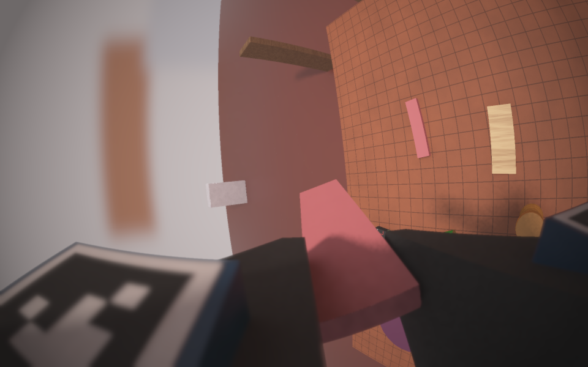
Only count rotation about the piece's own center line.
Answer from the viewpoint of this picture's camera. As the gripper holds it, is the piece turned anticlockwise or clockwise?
anticlockwise

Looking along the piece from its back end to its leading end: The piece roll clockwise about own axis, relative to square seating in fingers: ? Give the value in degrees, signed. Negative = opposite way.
-19
